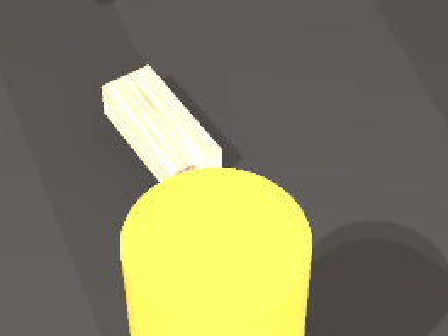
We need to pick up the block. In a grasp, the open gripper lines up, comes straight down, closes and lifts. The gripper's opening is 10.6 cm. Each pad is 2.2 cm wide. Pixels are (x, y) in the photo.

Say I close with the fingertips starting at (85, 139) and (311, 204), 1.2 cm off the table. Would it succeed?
No.
